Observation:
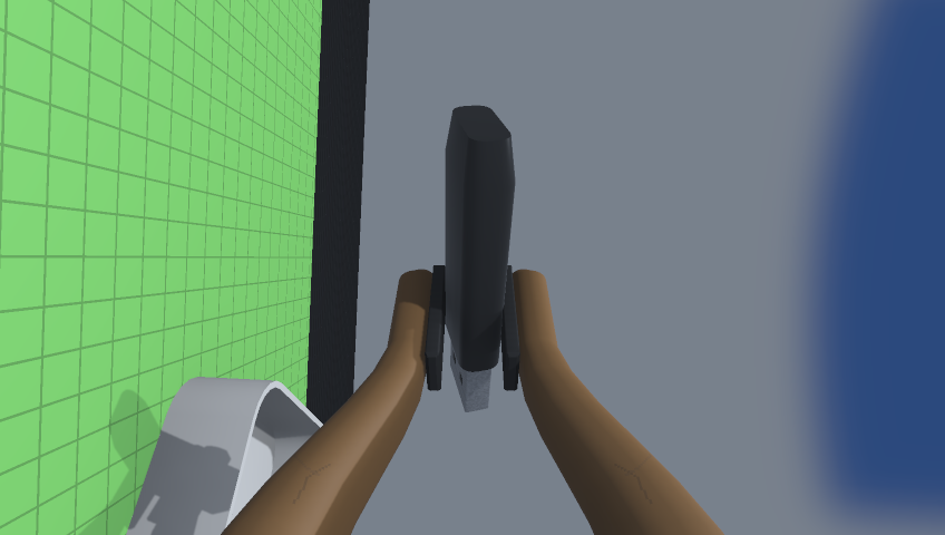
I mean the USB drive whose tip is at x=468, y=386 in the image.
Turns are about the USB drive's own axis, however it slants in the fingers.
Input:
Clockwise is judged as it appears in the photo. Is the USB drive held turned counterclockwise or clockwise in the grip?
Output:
counterclockwise
